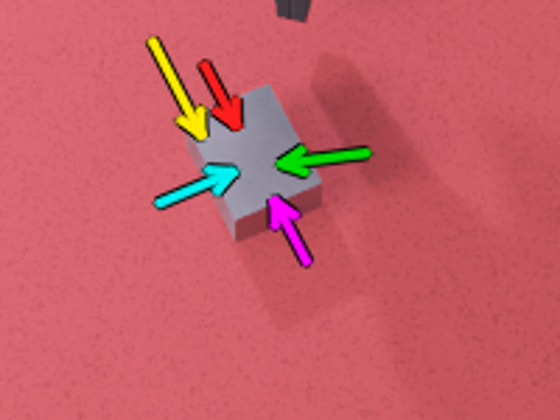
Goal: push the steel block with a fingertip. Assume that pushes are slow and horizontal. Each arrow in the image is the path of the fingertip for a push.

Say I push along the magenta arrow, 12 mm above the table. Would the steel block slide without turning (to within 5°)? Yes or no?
Yes
